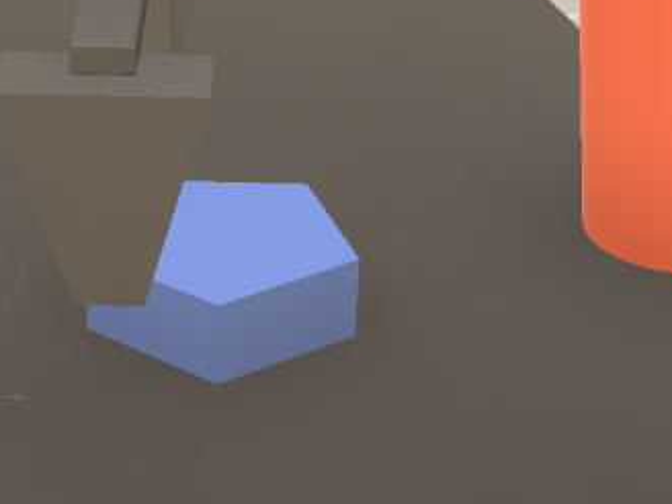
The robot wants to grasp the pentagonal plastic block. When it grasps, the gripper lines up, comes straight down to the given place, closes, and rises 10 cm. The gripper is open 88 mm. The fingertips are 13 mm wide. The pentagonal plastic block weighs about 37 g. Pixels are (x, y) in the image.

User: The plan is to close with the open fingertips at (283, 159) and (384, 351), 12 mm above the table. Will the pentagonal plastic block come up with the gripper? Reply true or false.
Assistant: true
